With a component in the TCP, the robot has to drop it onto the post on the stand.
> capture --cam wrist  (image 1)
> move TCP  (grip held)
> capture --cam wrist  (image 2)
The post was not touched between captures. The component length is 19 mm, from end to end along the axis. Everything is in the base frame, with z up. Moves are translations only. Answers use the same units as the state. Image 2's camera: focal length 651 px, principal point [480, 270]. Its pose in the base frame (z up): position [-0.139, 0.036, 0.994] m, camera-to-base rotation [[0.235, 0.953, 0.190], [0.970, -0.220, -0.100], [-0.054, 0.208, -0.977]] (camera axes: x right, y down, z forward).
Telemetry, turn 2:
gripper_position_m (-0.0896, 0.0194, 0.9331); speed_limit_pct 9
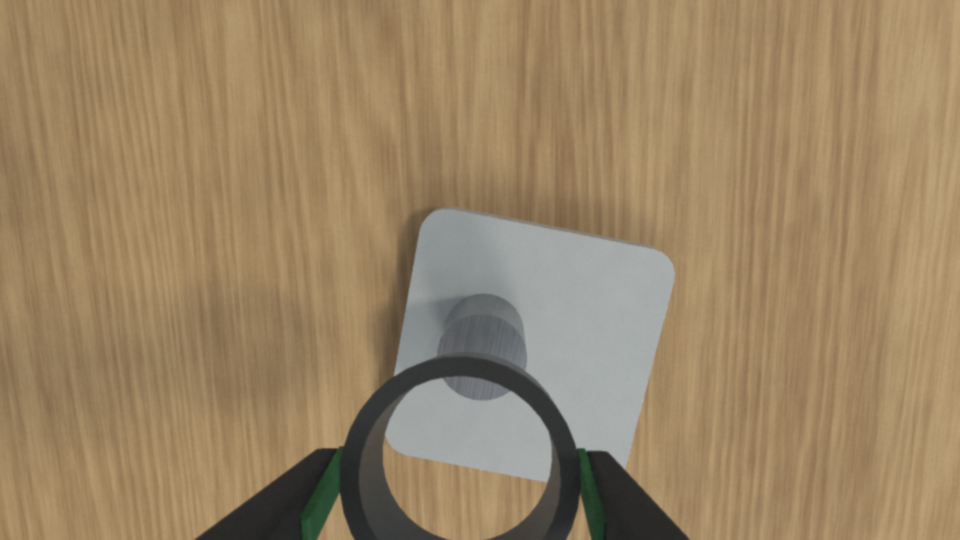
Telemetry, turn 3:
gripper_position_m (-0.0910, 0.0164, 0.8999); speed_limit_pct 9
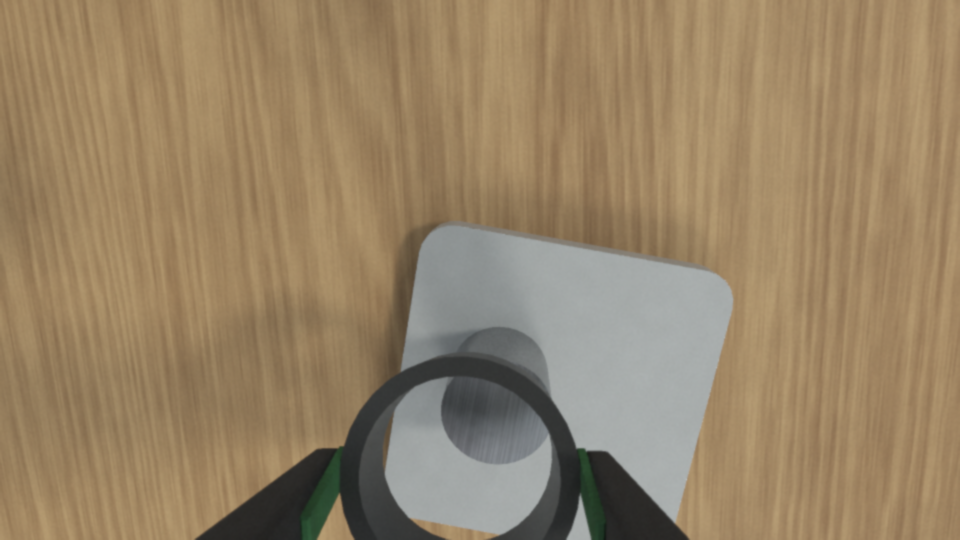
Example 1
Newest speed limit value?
9%
